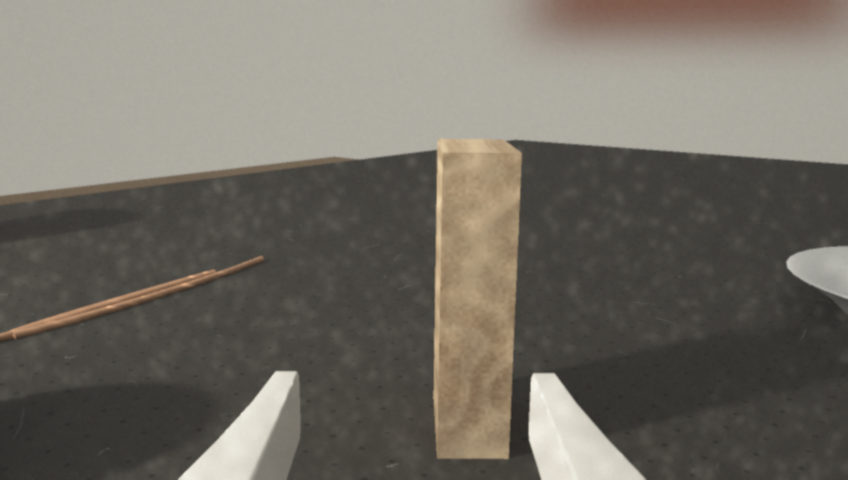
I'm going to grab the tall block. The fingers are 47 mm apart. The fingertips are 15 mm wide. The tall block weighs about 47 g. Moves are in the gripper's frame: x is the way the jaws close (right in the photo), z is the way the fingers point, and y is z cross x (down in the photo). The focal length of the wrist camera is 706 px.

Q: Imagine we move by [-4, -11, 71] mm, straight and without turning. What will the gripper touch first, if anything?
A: The tall block
